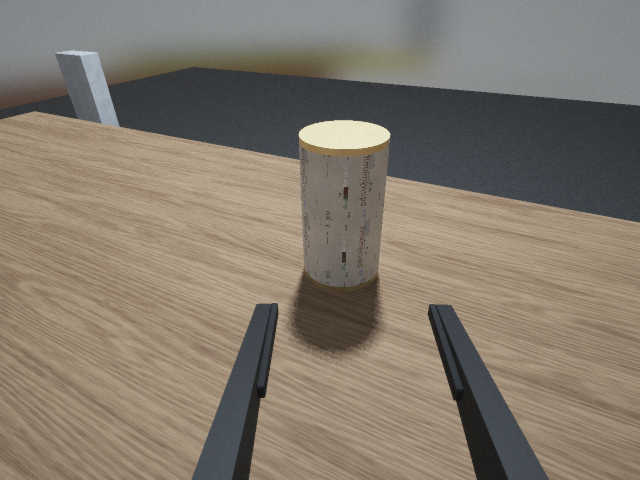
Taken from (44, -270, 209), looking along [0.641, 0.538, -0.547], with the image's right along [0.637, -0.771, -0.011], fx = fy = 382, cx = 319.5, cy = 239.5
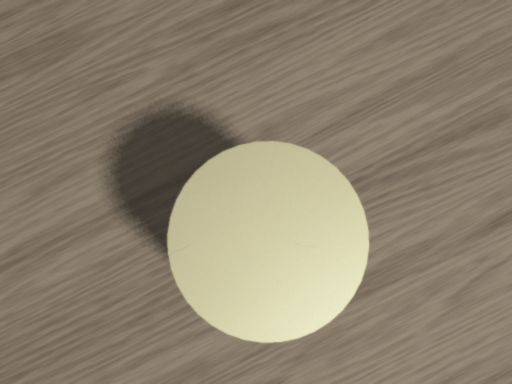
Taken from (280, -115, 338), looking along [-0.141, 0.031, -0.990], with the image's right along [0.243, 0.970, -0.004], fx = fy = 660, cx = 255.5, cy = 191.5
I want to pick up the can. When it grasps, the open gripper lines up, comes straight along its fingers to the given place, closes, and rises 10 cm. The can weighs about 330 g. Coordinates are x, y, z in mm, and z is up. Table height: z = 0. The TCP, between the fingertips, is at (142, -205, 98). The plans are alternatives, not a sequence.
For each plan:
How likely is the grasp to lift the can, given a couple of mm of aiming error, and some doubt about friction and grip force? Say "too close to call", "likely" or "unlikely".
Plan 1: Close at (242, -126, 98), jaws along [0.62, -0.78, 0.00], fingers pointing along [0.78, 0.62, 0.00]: unlikely
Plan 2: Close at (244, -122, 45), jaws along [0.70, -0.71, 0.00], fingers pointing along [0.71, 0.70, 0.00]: unlikely
